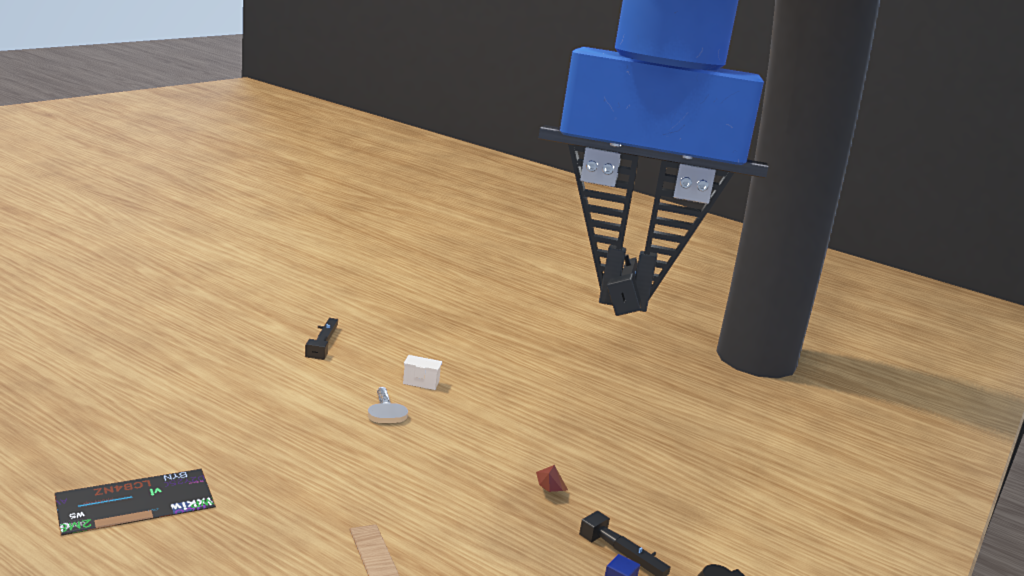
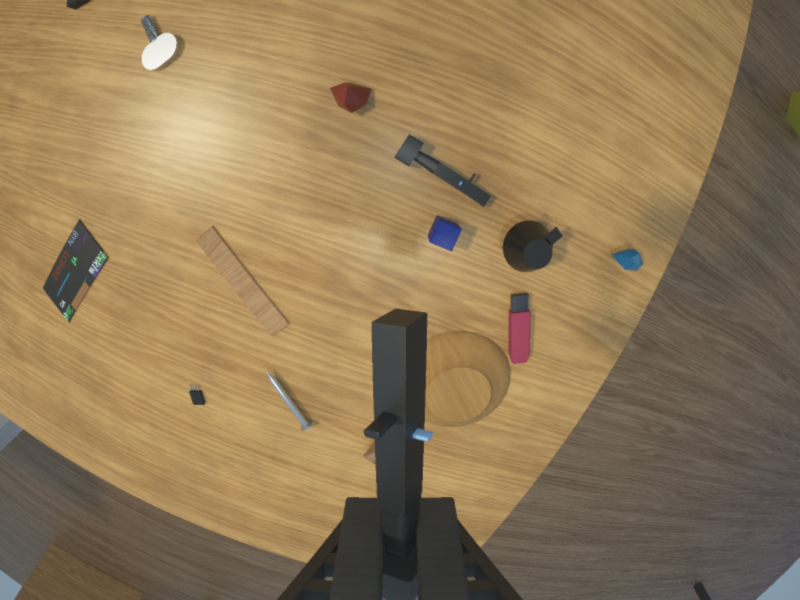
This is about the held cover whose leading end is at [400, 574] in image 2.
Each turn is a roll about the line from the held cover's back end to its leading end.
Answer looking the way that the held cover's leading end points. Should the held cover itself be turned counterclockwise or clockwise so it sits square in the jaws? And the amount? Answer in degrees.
counterclockwise, 26 degrees

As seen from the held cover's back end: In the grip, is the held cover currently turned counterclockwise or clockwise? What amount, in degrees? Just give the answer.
clockwise, 26 degrees

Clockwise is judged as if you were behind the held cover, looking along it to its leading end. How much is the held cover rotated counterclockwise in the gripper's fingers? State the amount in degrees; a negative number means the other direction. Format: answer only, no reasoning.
-26

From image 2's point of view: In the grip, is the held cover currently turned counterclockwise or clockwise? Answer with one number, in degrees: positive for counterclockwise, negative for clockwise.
-26
